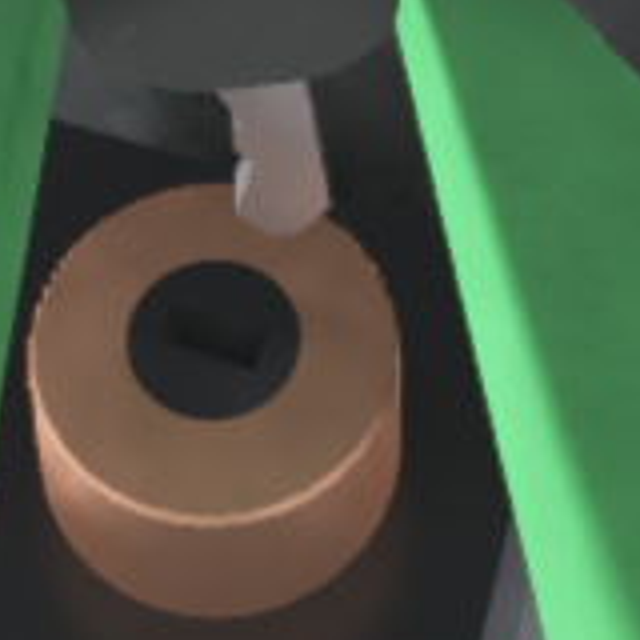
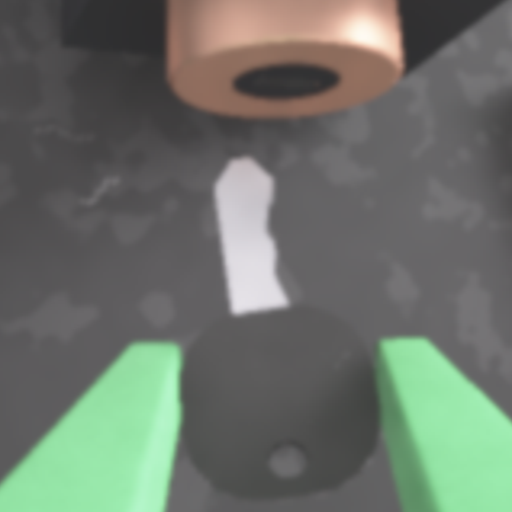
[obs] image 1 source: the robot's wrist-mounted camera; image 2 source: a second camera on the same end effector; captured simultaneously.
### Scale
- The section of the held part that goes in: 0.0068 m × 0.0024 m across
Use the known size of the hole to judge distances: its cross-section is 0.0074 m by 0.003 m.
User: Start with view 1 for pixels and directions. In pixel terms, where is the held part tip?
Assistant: (285, 218)
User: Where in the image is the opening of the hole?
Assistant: (213, 337)
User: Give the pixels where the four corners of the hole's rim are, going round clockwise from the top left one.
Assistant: (173, 304), (268, 334), (254, 371), (158, 340)
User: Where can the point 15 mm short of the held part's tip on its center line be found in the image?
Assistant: (258, 94)
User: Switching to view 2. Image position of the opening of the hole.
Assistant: (286, 82)
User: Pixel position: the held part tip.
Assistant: (241, 163)
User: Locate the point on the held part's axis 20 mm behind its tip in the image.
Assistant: (266, 327)
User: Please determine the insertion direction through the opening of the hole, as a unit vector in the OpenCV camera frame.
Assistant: [-0.05, -0.91, 0.41]
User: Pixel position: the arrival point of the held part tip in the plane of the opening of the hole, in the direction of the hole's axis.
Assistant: (238, 92)
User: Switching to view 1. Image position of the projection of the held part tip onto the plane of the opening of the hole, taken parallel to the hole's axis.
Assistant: (289, 298)
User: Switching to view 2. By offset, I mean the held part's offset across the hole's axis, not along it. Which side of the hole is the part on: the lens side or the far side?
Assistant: the far side
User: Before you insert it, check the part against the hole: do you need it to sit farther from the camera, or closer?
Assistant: Closer
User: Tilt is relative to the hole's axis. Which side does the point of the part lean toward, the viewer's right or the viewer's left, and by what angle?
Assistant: The viewer's left, 6°
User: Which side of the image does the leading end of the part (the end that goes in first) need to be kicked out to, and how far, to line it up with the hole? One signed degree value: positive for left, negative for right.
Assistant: -6°
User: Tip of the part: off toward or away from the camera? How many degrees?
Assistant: Away, 7°
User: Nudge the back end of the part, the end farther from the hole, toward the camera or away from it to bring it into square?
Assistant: Away from it
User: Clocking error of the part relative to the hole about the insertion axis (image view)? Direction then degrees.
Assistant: CCW 21 deg
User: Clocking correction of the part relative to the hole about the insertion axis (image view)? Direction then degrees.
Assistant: CW 21 deg
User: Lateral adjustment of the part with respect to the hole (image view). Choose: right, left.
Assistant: Right
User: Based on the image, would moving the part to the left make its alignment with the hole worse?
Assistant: Yes
